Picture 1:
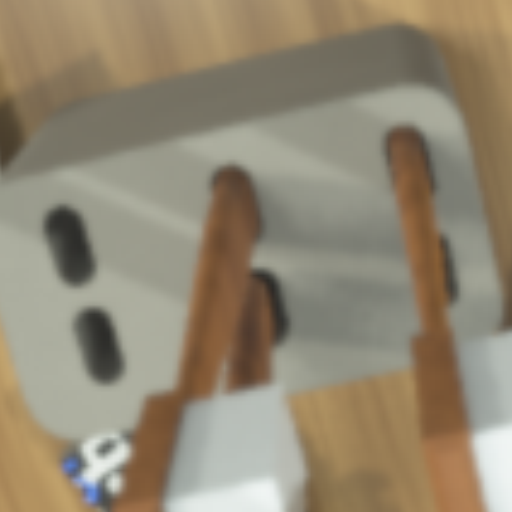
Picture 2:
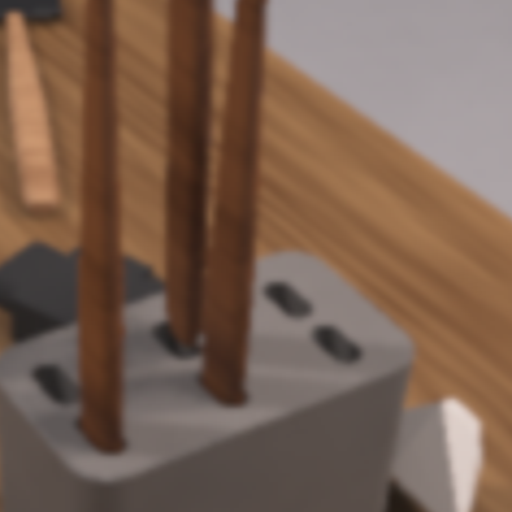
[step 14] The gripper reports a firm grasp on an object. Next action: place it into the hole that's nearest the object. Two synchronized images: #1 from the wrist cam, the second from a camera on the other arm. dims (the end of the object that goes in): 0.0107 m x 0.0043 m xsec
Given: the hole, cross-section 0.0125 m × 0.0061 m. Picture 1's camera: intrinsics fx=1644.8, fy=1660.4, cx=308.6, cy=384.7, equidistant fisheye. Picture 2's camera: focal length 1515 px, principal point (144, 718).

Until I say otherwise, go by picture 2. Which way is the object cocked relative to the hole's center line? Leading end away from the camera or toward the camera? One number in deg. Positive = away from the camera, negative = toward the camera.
0.8
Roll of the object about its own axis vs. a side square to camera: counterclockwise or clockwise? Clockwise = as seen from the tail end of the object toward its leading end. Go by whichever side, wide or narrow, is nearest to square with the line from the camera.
counterclockwise
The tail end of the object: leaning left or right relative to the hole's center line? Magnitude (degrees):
left, 1.3 degrees
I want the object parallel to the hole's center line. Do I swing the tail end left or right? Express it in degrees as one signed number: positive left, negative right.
-1.3
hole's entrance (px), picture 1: (264, 308)
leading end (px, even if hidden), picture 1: (255, 303)
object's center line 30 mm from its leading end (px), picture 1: (249, 378)
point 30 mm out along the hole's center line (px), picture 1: (253, 383)
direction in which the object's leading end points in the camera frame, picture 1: [0.00, -0.36, 0.93]
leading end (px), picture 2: (184, 337)
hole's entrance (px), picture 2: (175, 340)
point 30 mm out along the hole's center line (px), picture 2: (182, 194)
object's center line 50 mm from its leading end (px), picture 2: (190, 78)
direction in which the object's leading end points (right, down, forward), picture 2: [0.00, 0.62, 0.79]
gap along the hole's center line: 1.4 mm
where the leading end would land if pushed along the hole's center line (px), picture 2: (183, 343)
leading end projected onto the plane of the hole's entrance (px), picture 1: (256, 300)
